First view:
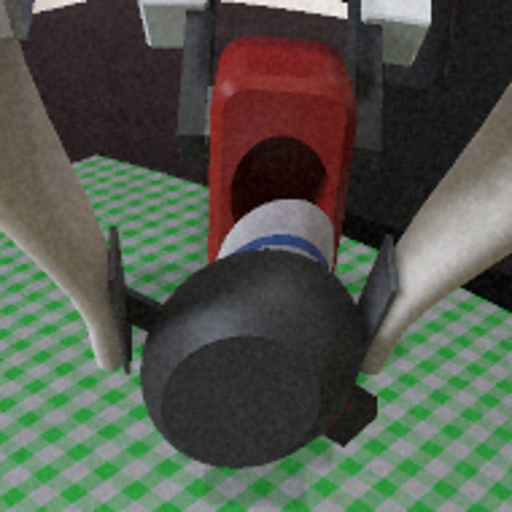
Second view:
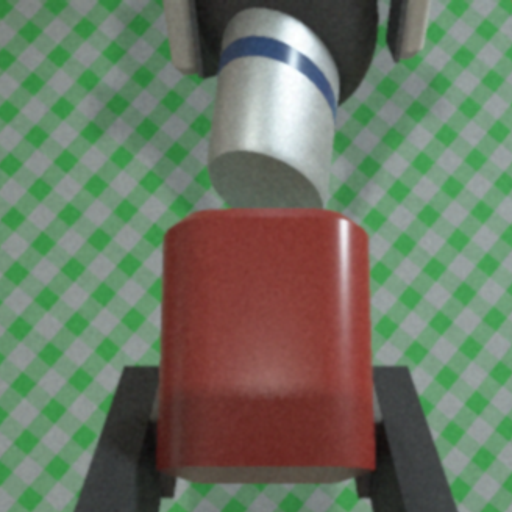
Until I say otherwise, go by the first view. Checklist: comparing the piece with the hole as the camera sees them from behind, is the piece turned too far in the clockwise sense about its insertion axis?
Yes
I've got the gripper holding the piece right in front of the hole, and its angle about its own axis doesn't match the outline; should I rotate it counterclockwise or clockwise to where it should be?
Rotate it 27° counterclockwise.
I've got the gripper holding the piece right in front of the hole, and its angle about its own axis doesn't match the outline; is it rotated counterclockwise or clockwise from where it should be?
It's rotated 27° clockwise from where it should be.
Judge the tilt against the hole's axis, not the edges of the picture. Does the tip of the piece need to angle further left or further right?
Further left
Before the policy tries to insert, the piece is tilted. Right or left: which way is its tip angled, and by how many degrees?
Right, 6 degrees
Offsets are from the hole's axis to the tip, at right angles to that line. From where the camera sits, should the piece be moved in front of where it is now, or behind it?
in front
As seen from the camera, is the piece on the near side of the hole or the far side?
far
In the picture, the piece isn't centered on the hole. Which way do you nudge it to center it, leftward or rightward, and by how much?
Rightward, 1.1 mm
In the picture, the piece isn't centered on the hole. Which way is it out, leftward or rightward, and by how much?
Leftward, 1.1 mm
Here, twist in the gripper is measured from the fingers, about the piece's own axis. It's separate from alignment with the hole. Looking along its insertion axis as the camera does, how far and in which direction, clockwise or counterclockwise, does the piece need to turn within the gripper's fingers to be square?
It needs to turn 27° counterclockwise in the fingers.
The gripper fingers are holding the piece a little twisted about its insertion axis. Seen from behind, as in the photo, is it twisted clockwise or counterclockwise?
Clockwise
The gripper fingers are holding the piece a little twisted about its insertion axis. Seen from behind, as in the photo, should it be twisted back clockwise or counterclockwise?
Counterclockwise
